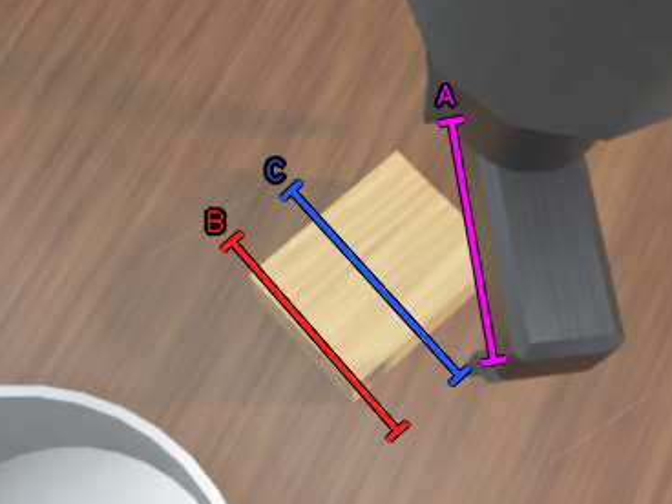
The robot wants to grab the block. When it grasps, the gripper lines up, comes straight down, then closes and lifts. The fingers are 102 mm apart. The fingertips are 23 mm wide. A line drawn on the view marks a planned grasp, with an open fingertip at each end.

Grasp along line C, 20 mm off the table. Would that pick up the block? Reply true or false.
true
